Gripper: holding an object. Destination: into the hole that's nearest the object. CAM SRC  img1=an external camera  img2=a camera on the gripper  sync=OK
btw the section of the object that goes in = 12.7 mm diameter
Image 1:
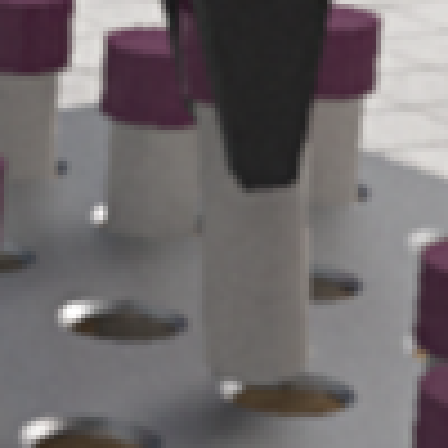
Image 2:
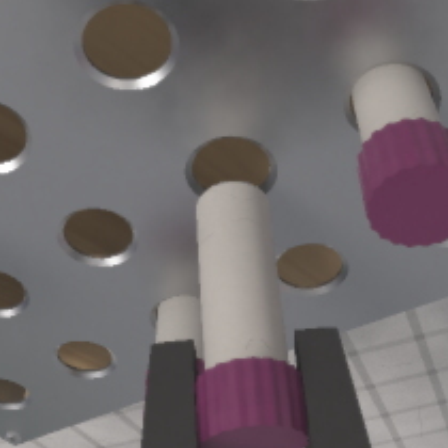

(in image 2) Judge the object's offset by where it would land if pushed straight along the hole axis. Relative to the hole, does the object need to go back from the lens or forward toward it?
Forward toward the lens, 4 mm.
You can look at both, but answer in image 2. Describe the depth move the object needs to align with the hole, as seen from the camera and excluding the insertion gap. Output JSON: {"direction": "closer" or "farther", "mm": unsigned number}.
{"direction": "closer", "mm": 4}
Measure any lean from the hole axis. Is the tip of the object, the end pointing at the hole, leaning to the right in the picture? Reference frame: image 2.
No
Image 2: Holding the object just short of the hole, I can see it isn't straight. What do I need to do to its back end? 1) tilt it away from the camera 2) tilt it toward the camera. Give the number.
2
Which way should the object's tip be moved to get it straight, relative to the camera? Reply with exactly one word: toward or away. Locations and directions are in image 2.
away
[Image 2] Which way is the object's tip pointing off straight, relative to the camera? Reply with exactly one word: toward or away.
toward
